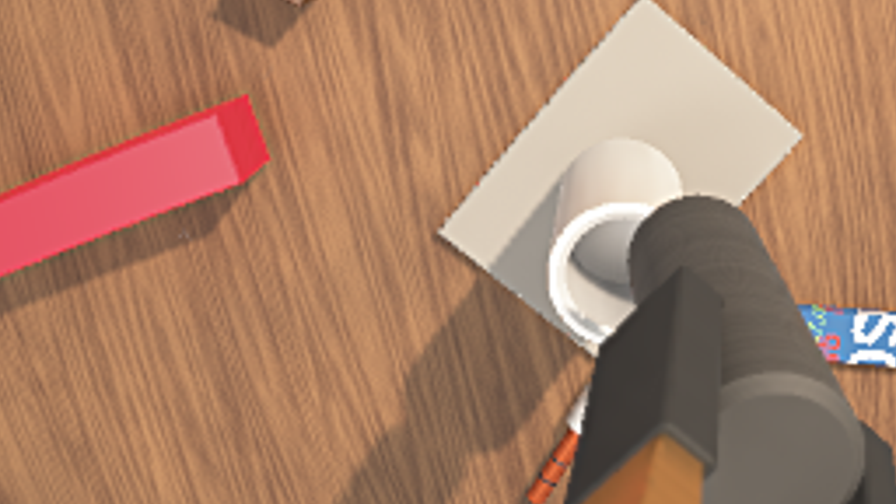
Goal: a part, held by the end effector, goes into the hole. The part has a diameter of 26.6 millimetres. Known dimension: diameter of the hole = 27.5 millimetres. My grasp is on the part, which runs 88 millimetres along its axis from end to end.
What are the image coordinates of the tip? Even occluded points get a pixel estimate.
[694, 257]
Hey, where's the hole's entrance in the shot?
[624, 277]
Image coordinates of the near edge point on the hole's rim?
[616, 220]
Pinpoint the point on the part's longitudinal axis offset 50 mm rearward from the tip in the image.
[730, 357]
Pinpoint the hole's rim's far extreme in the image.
[631, 332]
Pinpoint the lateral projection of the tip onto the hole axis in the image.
[626, 342]
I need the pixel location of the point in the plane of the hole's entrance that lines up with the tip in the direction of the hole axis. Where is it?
[681, 203]
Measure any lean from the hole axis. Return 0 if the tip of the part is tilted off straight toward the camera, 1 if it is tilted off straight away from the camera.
0
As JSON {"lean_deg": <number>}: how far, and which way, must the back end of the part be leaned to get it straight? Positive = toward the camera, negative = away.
{"lean_deg": 2.3}
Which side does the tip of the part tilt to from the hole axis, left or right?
Left
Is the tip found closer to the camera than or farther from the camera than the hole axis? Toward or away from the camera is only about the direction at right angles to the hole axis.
Closer
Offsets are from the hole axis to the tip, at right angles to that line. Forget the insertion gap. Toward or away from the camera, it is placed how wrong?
Too much toward the camera
